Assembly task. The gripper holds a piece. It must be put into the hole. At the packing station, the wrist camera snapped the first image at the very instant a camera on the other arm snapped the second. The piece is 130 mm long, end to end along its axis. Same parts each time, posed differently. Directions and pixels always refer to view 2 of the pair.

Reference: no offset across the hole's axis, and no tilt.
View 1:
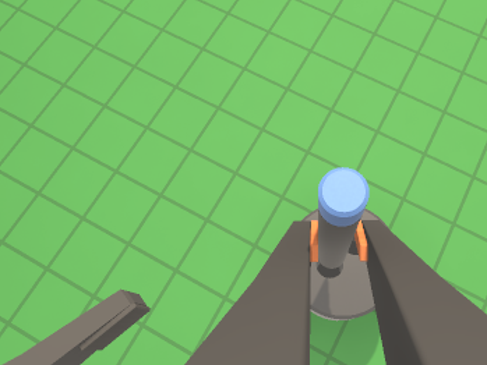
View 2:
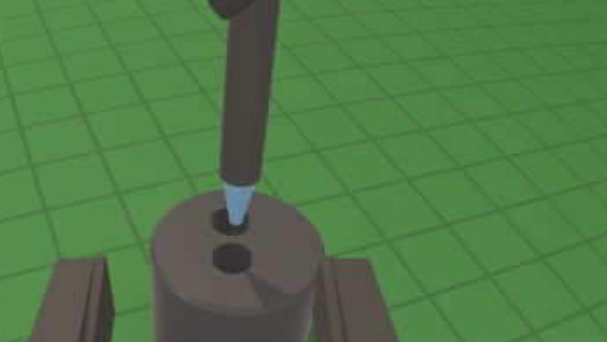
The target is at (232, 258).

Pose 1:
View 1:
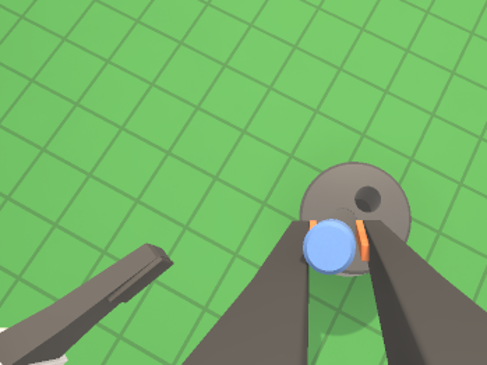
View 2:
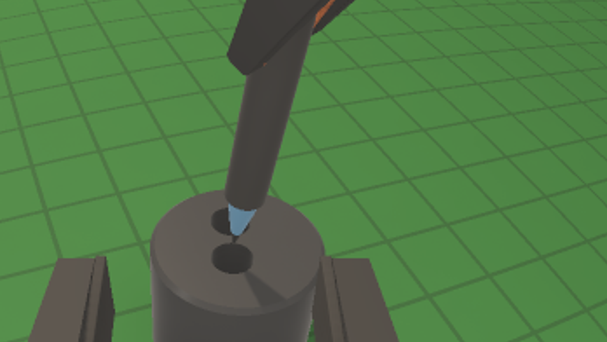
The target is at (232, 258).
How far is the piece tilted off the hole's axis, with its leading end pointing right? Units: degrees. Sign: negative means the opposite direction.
-5

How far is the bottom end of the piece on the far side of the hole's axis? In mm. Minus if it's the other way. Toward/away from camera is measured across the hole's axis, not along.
0

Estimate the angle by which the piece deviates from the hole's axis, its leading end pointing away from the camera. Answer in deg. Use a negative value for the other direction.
11
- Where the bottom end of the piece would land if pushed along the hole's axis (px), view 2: (232, 258)
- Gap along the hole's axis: 7 mm

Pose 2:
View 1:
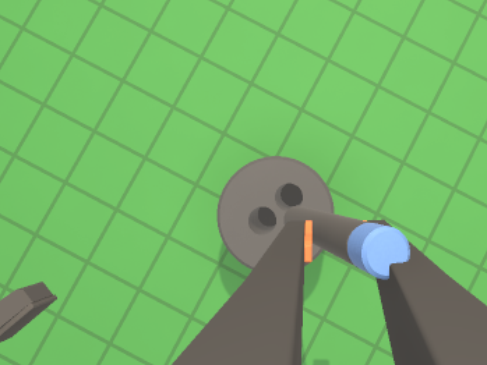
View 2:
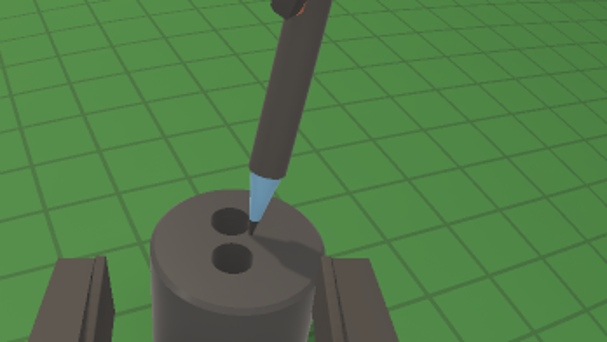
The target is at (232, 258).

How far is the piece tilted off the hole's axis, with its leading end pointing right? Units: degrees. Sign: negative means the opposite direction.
-7

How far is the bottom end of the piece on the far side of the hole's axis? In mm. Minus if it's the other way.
11

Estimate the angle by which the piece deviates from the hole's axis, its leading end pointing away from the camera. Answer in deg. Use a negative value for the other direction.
-12
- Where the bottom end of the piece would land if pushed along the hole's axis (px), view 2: (250, 235)
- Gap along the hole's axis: 0 mm

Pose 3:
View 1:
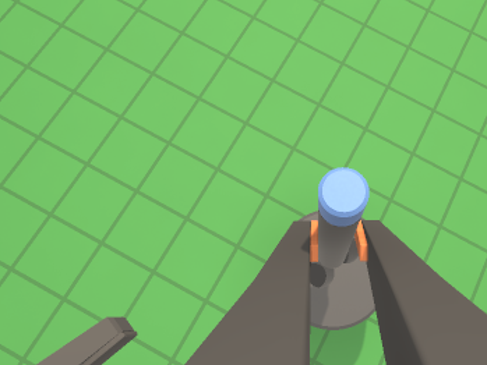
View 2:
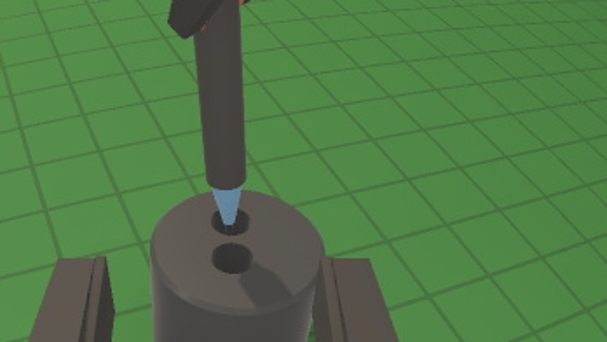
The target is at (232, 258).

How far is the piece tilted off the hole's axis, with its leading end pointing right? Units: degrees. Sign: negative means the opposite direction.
6

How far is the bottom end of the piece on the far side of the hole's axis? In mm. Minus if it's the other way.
7

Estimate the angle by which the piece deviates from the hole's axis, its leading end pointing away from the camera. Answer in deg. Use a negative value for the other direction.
2
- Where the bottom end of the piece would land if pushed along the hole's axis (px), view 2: (229, 243)
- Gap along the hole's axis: 4 mm
